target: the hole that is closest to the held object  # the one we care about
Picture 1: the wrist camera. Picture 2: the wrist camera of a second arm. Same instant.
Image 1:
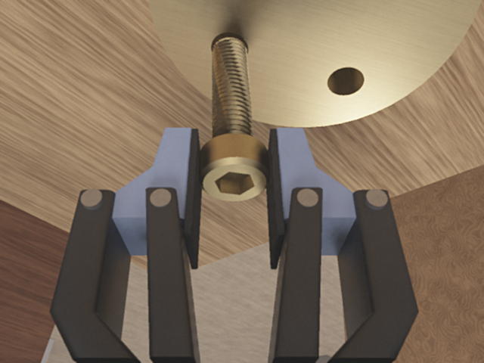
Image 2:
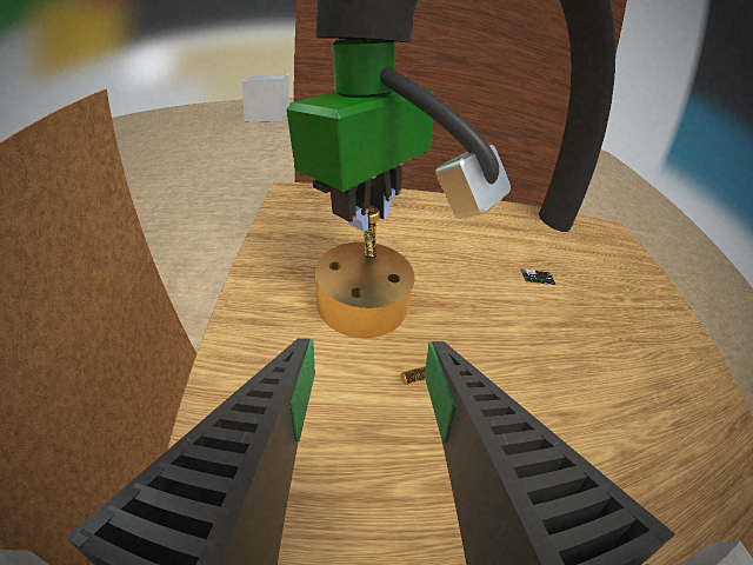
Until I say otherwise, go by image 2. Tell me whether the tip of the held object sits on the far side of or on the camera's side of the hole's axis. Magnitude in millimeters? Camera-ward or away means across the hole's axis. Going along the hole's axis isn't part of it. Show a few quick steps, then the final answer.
Image 2: tip at (370, 253), hole at (370, 254)
Image 1: tip at (229, 51), hole at (229, 49)
Let g be the gap along the axis, d the offset away from image 2's camera, and s the offset to the right in image 2
s ≈ -0.3 mm
In image 2 it looks 0.8 mm out along the axis: 0.79 g + 0.61 d = 0.8
In image 1 it looks 0.1 mm across the axis (right is positive): -0.67 d - 0.74 s = 0.1
Solving: g = 0.9 mm, d = 0.2 mm
Answer: 0.2 mm to the far side
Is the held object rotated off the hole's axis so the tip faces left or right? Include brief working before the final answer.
Tip at (370, 253)
50 mm back along its center line: (369, 215)
If it were straight, that would be at (375, 212)
The difference has a component of 5.1 px left
At about 1.04 px/mm, that's 5.1 / 1.04 = 4.9 mm
Its back end leans asin(4.9 / 50) = 6° that way, so its tip points right
Answer: Right
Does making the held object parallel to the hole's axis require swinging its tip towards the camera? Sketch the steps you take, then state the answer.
Tip at (370, 253)
50 mm back along its center line: (369, 215)
If it were straight, that would be at (375, 212)
The difference has a component of 2.4 px towards the camera
At about 0.53 px/mm, that's 2.4 / 0.53 = 4.5 mm
Its back end leans asin(4.5 / 50) = 5° that way, so its tip points away from the camera
Answer: Yes
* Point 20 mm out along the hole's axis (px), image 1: (222, 87)
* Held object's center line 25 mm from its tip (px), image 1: (231, 102)
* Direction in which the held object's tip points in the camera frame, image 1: [-0.03, -0.79, 0.61]
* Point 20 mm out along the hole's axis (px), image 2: (372, 238)
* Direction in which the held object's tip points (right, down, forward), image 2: [0.02, 0.68, 0.73]
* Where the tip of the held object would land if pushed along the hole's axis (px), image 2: (370, 254)
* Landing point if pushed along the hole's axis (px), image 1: (229, 49)
